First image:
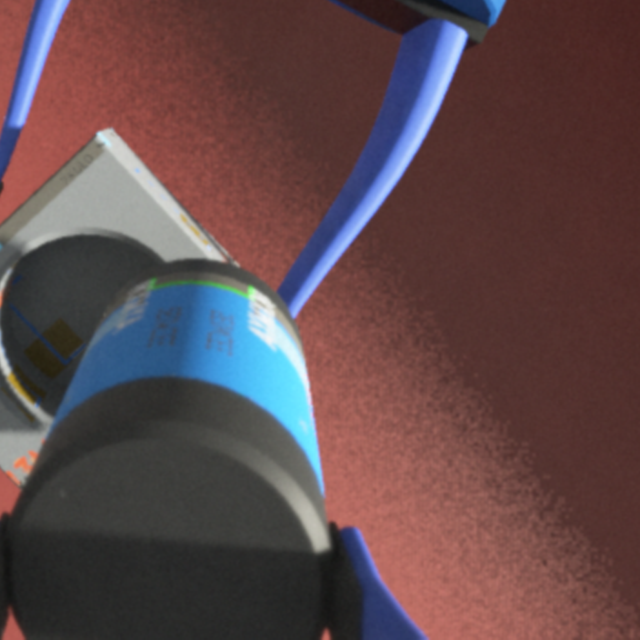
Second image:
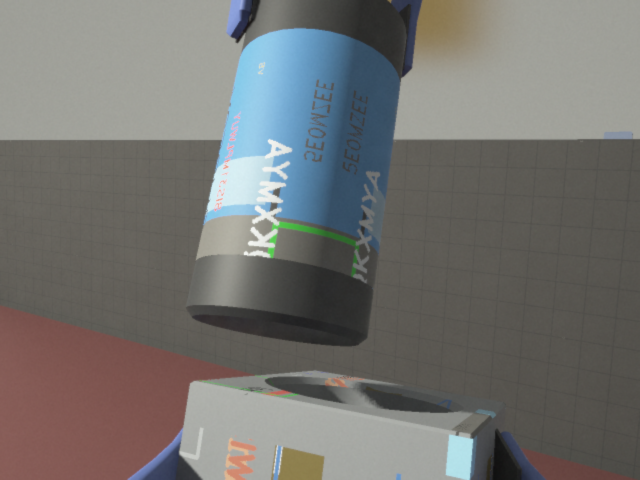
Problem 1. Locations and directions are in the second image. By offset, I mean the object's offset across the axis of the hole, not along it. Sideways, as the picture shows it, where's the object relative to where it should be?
Too far left
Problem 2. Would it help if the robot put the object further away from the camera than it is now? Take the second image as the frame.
Yes
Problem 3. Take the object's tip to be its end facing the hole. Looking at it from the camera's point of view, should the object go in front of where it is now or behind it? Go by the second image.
behind
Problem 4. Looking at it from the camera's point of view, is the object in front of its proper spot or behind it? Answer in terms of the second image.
front
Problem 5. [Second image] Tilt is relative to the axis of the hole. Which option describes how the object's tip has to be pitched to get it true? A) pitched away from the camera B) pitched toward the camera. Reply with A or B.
A
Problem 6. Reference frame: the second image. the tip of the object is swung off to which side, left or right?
left
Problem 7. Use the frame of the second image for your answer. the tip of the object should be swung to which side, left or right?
right
